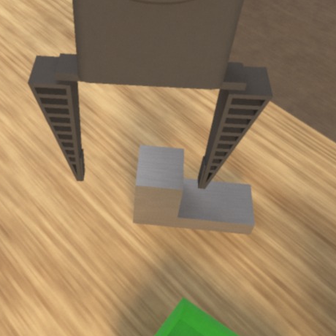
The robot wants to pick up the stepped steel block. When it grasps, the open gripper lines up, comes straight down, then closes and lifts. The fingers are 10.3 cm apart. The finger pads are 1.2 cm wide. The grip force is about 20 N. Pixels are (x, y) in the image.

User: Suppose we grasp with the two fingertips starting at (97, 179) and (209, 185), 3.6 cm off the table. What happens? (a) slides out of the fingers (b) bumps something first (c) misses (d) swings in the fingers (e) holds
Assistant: e
